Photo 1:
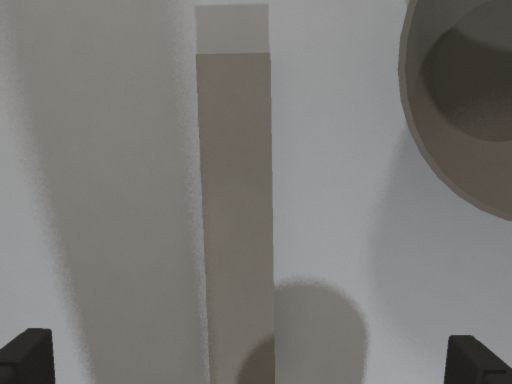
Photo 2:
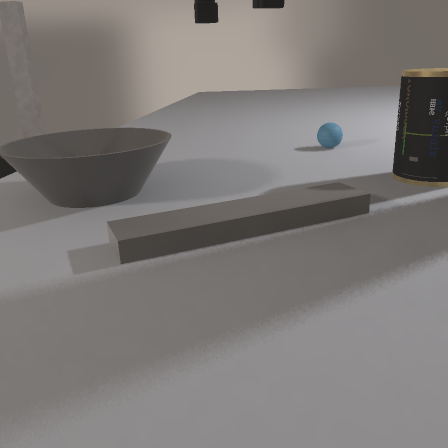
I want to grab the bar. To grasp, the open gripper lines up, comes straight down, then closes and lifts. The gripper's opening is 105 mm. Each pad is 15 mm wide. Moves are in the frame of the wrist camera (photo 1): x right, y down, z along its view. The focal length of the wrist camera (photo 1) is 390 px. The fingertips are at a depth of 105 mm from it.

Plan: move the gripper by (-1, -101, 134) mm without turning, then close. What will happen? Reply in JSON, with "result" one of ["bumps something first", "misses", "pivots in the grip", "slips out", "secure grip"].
{"result": "secure grip"}
